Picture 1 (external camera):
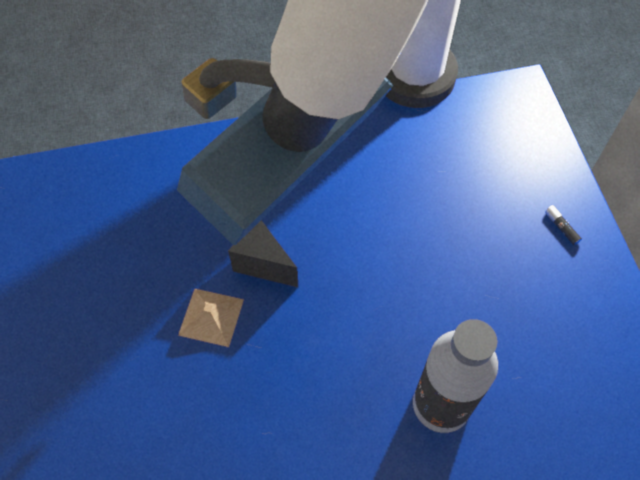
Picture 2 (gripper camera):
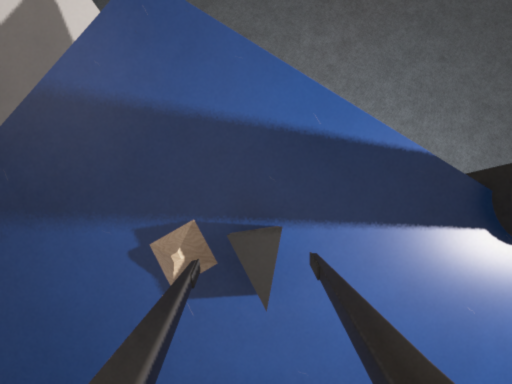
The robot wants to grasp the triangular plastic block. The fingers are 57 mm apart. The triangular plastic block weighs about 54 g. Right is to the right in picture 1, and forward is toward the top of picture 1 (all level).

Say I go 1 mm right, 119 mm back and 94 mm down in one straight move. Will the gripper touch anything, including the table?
No.
